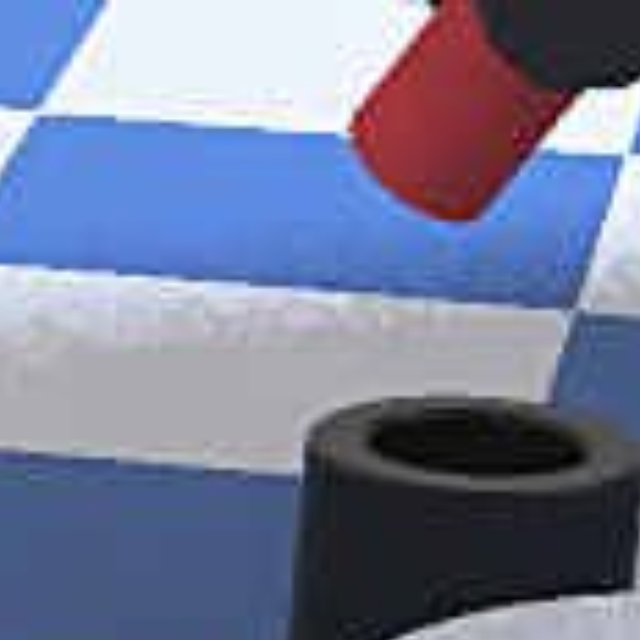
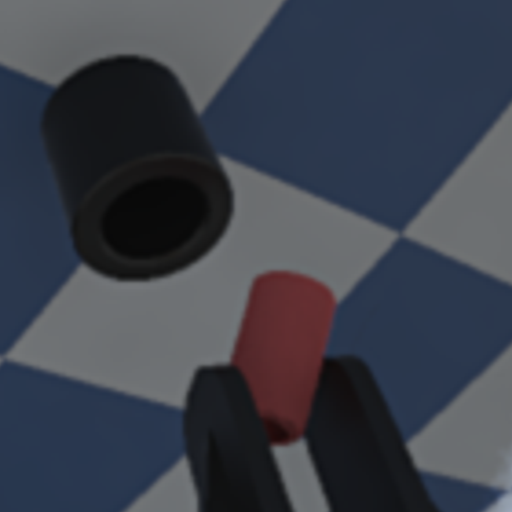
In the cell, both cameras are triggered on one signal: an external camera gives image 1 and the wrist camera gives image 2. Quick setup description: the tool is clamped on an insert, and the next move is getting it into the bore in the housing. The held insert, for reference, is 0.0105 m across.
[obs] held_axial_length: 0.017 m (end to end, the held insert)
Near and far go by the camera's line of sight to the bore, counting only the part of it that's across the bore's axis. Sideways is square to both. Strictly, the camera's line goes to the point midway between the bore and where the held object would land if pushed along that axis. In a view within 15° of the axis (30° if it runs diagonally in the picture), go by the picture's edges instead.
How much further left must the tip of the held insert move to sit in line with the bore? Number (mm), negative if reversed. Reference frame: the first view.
-5.4
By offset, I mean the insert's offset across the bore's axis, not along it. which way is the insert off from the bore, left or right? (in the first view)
left
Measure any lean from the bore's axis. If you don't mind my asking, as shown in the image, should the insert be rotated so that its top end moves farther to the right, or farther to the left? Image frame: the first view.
Its top end should move 30° farther to the left.
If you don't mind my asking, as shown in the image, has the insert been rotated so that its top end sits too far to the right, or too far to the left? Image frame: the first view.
Its top end sits 30° too far to the right.
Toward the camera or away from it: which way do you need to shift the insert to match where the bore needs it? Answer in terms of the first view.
Toward
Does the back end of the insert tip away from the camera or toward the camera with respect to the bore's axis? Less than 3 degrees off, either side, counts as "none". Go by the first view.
Toward
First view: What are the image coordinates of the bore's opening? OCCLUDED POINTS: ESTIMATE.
(477, 442)
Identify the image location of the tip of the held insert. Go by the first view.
(418, 163)
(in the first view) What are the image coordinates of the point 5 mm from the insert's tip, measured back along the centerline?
(464, 106)
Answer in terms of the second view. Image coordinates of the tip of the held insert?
(293, 294)
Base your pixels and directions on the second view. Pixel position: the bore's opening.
(155, 222)
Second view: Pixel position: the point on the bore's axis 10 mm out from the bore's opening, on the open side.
(176, 279)
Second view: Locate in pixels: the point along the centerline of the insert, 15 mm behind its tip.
(262, 410)
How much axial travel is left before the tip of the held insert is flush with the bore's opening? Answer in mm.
14.2 mm
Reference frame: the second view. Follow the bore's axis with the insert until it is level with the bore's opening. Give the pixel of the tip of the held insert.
(256, 214)
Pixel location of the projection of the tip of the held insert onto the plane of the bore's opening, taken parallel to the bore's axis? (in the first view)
(396, 380)
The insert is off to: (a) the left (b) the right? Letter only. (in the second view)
b
